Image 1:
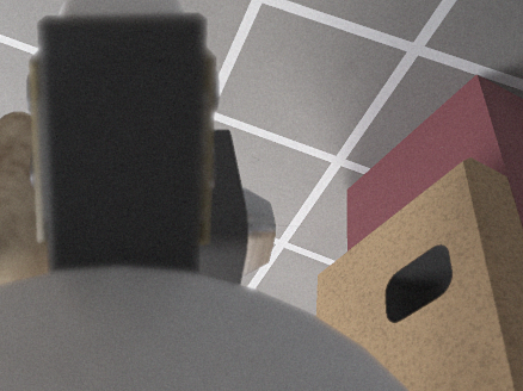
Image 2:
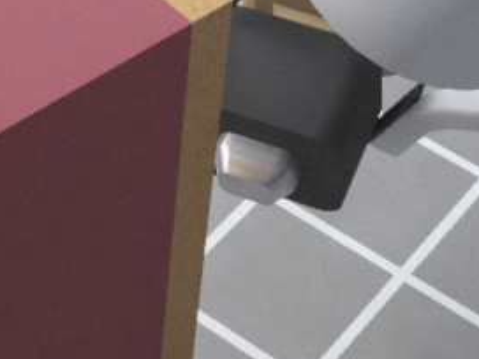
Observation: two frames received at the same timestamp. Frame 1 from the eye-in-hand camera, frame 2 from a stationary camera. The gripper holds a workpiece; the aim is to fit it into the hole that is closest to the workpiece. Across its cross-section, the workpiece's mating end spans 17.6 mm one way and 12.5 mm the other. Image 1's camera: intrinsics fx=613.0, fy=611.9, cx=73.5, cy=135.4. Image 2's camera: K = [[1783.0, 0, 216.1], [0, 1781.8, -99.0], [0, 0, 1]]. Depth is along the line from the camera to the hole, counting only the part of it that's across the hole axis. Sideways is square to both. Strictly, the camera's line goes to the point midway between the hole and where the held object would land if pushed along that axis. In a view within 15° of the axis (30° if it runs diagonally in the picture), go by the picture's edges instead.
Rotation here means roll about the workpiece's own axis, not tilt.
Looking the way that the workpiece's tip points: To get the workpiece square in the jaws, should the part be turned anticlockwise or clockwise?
anticlockwise

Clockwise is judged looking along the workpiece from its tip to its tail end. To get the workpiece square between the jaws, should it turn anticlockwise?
no

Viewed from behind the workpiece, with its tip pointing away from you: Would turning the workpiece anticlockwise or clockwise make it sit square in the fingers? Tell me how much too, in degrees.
25° anticlockwise

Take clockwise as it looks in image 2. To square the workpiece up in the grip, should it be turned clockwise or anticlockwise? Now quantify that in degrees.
25° clockwise
